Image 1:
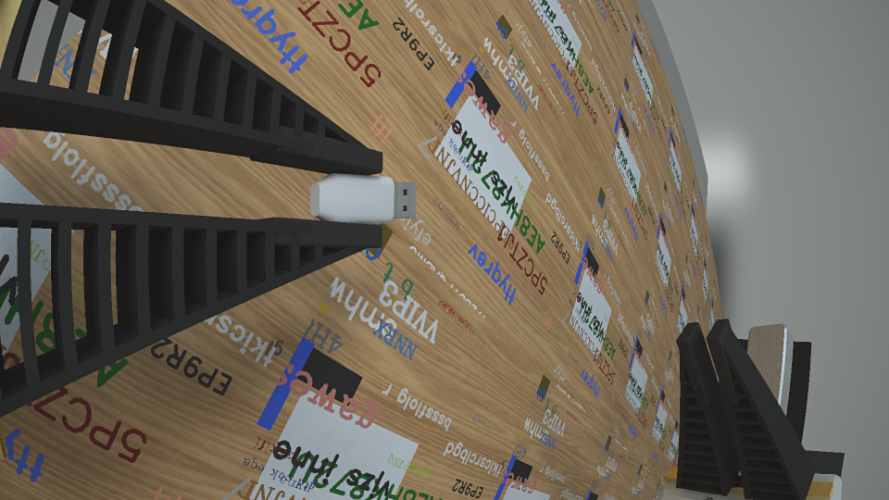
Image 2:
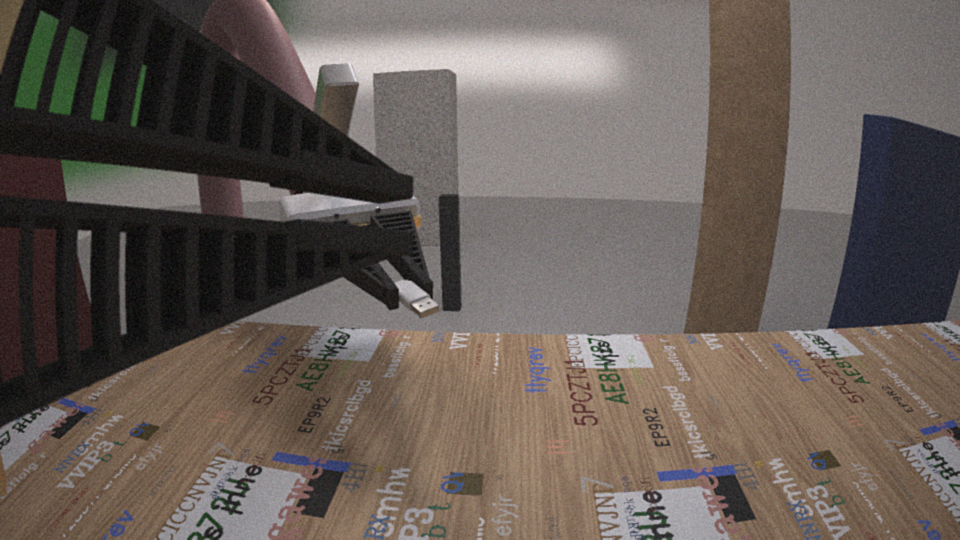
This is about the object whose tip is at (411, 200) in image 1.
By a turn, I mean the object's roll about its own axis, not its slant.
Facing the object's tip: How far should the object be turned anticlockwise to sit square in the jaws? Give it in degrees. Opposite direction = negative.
-6

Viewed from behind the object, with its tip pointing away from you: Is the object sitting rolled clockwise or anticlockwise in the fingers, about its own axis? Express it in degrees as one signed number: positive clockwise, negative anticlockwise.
6

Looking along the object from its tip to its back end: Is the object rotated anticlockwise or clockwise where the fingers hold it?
anticlockwise

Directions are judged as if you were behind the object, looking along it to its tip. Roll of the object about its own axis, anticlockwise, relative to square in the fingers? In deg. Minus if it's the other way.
-6
